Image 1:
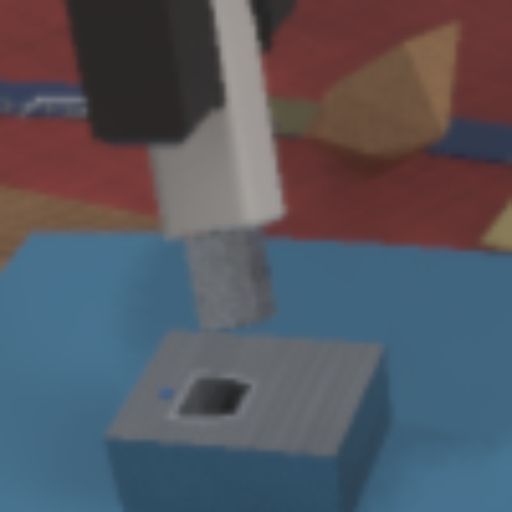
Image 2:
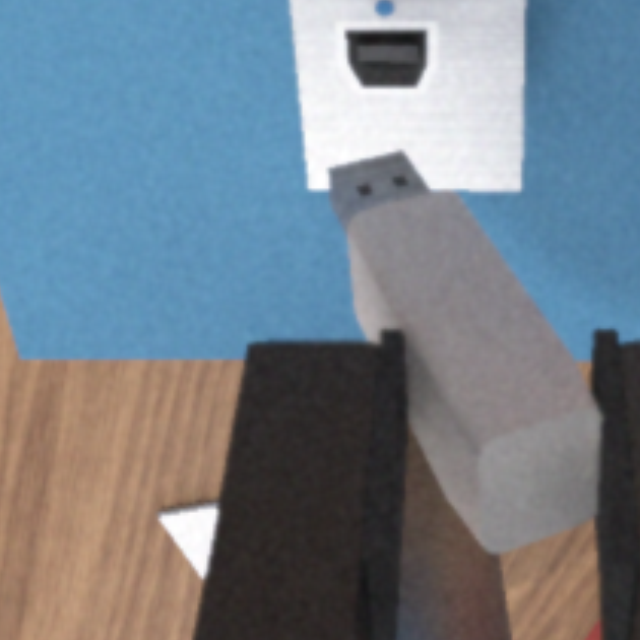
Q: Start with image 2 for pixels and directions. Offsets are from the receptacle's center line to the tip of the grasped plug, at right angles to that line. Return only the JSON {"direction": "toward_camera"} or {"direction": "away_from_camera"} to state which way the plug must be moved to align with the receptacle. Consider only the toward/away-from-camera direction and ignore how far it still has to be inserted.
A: {"direction": "toward_camera"}

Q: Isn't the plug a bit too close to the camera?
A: No

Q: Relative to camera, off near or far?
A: Far

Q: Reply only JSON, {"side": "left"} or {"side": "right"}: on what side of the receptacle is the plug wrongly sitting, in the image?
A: {"side": "left"}

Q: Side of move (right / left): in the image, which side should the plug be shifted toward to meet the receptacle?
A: Right

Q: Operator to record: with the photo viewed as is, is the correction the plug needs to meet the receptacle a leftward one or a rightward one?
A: Rightward

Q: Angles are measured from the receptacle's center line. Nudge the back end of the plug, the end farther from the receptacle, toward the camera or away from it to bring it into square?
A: Away from it

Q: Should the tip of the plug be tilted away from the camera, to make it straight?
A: No

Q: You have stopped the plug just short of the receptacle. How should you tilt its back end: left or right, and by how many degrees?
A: Left, 21°

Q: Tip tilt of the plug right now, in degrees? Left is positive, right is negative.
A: +21°
